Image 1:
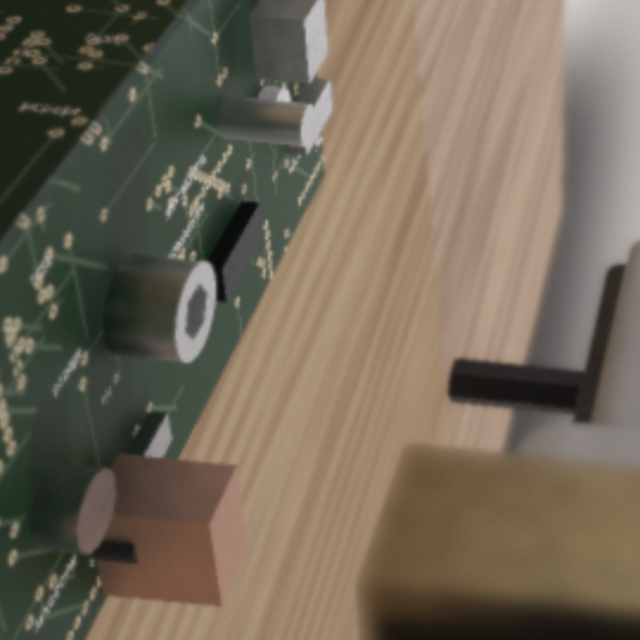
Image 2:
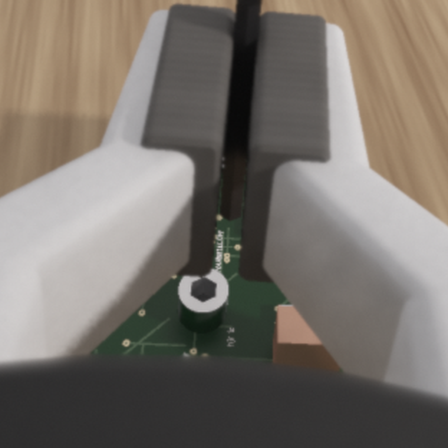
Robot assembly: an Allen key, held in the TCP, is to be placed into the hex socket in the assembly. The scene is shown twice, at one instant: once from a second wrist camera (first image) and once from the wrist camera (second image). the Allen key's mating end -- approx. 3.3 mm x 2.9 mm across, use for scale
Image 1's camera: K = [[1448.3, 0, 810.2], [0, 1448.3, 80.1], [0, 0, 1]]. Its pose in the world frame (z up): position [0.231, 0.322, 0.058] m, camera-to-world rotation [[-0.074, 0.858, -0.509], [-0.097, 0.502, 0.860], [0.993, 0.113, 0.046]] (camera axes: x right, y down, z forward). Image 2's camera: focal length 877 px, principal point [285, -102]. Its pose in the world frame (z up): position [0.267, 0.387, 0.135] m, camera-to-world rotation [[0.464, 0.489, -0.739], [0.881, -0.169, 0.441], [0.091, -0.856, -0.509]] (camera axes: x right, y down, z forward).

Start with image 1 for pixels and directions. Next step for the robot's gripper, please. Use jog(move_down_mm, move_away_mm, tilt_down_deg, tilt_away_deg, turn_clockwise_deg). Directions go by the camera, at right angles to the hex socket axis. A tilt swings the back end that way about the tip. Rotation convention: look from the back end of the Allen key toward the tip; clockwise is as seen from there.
jog(-2.9, -1.1, 0, 0, -2)
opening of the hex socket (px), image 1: [196, 311]
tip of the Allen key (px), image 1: [451, 379]
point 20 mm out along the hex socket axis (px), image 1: [476, 341]
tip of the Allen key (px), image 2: [230, 212]
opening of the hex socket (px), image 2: [203, 289]
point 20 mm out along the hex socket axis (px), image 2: [210, 195]
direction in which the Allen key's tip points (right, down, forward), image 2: [-0.09, 0.86, 0.51]
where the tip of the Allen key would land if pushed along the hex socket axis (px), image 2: [222, 298]
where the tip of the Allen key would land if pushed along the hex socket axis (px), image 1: [193, 353]
